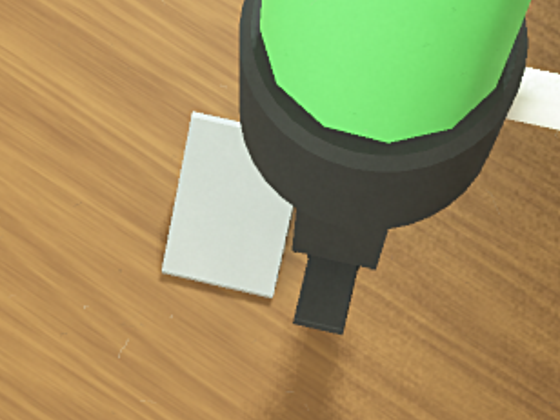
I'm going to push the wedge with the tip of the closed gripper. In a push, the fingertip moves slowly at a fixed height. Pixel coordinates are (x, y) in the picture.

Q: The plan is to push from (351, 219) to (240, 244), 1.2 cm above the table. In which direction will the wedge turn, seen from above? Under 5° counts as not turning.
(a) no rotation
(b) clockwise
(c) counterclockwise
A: b
